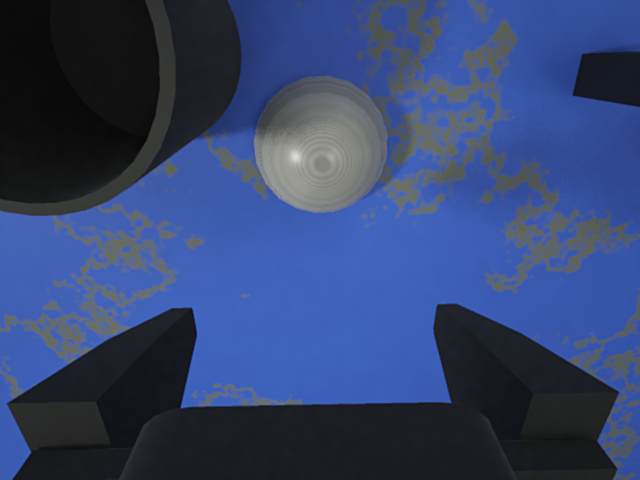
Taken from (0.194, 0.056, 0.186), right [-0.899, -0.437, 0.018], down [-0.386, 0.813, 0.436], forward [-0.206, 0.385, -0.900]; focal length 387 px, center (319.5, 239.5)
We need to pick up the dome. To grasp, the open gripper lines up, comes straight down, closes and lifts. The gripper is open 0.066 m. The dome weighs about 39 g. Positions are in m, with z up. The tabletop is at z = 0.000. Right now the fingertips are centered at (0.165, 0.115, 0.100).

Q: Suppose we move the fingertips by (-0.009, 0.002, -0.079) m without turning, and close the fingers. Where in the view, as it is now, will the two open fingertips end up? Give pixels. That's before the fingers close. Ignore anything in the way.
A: (259, 225) and (401, 223)

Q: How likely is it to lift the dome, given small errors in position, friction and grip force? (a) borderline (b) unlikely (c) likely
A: b

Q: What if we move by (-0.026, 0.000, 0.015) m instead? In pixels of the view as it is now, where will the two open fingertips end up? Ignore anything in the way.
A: (278, 394) and (537, 389)

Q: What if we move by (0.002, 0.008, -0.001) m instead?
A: (180, 336) and (412, 332)
